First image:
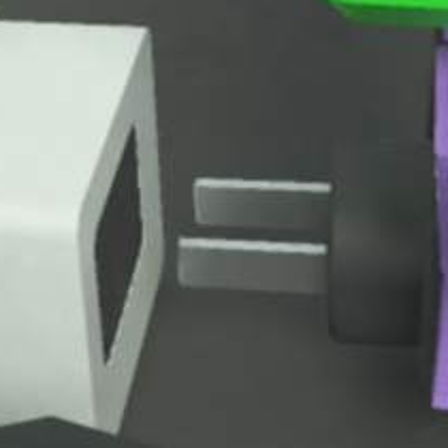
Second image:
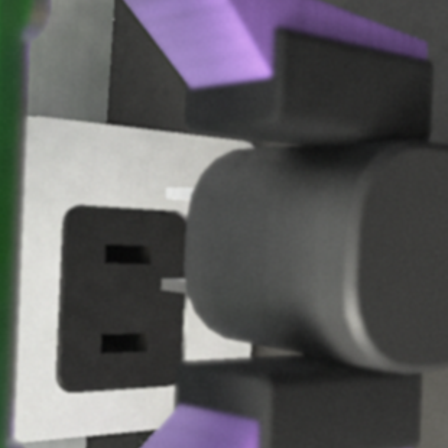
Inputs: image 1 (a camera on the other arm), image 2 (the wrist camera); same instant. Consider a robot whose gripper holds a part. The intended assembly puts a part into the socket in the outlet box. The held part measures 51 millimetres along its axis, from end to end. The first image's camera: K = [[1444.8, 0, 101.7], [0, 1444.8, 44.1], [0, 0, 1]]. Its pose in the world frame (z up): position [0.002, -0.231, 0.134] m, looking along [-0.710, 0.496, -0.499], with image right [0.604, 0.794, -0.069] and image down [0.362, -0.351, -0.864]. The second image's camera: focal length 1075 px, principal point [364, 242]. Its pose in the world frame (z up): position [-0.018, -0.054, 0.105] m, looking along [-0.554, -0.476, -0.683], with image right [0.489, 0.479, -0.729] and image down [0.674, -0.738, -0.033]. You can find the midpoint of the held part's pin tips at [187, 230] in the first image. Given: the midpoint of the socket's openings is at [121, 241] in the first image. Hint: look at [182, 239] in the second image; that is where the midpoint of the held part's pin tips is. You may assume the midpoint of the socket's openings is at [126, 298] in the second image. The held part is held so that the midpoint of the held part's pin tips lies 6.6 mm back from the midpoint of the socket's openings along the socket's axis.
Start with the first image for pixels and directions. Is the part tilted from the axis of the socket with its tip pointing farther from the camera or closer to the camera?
farther
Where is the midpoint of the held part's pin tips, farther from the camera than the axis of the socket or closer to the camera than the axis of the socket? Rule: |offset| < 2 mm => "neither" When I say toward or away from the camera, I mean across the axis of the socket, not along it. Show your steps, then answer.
The first image: tip at [187, 230], socket at [121, 241]
The second image: tip at [182, 239], socket at [126, 298]
Let g be the gap along the axis, d the offset away from the first image's camera, and s the offset downward in the first image
s ≈ -1.9 mm
In the first image it looks 8.4 mm out along the axis: 0.98 g + 0.19 d = 8.4
In the second image it looks -9.3 mm across the axis (down is positive): -0.85 d + 0.53 s = -9.3
Solving: g = 6.7 mm, d = 9.8 mm
Answer: farther
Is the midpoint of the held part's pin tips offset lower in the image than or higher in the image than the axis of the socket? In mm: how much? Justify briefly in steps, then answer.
Tip at [187, 230], socket at [121, 241]
Gap along the axis ≈ 6.6 mm
Pushed straight in, it lands at [136, 227]
Its miss has a component of 15.0 px up in the image
Scale that way ≈ 7.99 px/mm
Offset = 15.0 / 7.99 = 1.9 mm
Answer: higher, 1.9 mm
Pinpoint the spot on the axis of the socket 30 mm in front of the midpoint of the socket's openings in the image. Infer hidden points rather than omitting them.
[369, 259]
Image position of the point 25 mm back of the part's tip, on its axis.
[385, 240]
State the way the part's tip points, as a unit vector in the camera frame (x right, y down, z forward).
[-0.97, -0.02, 0.25]
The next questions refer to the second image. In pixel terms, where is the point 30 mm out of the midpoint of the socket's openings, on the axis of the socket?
[253, 314]
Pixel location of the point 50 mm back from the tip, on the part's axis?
[427, 257]
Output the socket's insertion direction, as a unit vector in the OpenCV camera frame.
[-0.68, -0.03, 0.73]
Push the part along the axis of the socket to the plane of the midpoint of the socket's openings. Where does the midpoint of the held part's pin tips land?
[156, 238]
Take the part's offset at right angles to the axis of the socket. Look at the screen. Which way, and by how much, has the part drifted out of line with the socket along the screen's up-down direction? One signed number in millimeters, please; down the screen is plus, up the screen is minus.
-9.1 mm
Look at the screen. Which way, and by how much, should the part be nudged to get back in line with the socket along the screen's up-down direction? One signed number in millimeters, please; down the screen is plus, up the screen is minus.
+9.1 mm
